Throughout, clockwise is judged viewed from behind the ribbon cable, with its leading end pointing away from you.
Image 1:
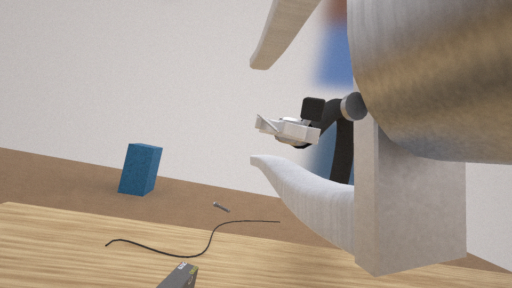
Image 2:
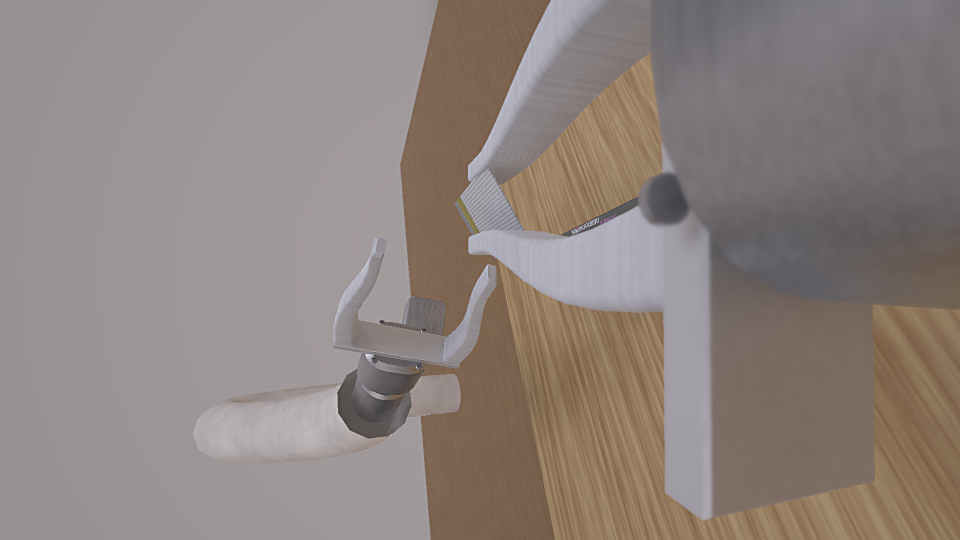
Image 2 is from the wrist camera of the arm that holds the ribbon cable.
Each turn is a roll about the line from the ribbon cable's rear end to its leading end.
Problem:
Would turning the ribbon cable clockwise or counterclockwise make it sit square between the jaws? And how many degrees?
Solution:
29° clockwise
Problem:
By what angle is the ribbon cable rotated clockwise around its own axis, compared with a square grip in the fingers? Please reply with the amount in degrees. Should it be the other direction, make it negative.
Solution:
-29
